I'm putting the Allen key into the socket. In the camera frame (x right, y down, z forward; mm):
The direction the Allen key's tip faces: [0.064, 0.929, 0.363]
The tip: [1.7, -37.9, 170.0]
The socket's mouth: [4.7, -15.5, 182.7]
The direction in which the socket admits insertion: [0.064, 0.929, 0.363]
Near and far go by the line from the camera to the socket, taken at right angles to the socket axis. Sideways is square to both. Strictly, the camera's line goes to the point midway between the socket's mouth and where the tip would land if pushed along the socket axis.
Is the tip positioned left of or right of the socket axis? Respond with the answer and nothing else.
left
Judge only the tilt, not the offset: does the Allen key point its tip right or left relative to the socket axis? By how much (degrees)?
0°
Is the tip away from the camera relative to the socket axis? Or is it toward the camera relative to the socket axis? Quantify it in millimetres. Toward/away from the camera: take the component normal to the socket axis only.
toward, 4 mm
